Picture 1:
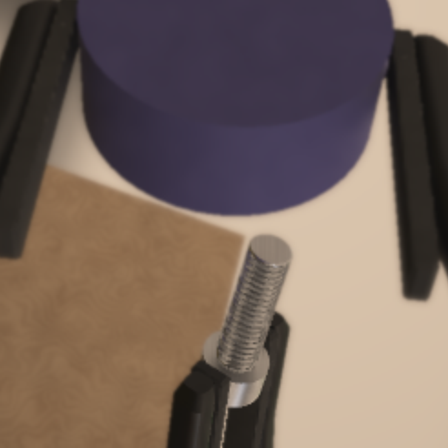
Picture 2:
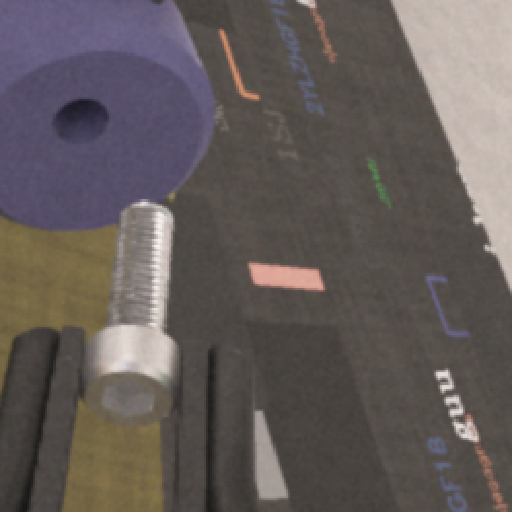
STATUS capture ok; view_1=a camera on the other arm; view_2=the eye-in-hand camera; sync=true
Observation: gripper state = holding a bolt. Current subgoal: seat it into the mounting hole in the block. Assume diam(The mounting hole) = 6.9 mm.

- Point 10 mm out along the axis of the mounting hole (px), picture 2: (97, 176)
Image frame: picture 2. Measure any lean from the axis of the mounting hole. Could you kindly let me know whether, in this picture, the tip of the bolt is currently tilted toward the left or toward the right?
The tip is tilted toward the right.
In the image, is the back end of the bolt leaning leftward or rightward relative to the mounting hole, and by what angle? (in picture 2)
Leftward, 16°
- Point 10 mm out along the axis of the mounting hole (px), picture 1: (242, 190)
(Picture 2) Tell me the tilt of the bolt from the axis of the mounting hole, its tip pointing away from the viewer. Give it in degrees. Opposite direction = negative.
6
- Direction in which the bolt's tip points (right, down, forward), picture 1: [0.22, -0.87, -0.44]
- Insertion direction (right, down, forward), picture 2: [-0.22, -0.74, 0.64]
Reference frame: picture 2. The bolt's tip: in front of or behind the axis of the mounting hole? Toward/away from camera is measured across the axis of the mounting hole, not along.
In front
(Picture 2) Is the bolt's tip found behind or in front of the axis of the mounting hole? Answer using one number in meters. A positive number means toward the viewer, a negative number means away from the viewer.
0.0026
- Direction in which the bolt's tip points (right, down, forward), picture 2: [0.07, -0.73, 0.68]
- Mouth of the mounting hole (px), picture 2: (80, 121)
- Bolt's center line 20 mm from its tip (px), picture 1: (235, 359)
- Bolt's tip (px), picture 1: (271, 248)
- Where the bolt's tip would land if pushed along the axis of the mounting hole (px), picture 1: (289, 136)
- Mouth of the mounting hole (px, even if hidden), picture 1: (248, 135)
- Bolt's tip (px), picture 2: (146, 221)
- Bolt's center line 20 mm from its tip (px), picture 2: (132, 363)
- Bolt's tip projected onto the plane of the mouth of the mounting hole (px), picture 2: (105, 96)
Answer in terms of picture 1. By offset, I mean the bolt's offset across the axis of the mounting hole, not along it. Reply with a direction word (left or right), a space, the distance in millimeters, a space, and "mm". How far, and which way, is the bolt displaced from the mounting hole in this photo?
right 4.5 mm
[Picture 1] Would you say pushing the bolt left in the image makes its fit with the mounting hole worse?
No
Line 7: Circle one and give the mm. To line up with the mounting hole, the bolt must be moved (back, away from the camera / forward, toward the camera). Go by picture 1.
Forward, toward the camera, 0.7 mm
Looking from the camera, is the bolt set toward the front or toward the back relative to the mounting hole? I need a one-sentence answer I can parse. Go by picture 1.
It is set toward the back.
